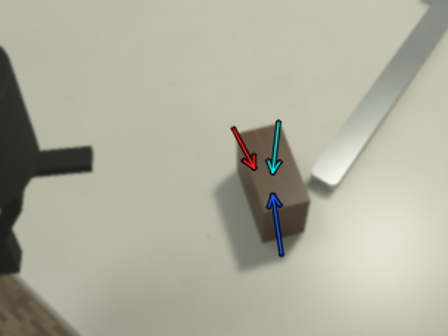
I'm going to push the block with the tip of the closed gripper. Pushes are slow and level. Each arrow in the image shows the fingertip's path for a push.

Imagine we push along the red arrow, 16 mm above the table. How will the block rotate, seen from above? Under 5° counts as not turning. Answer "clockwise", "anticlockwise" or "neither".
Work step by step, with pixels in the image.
The push goes from [233, 128] to [254, 168].
In the image, it goes mostly down.
The center of mass is at [271, 183]. Projected to the push's height, it's at [270, 190].
The push's line passes through the center of mass.
Pushing down, through the center of mass, slides it with almost no turn.
Answer: neither
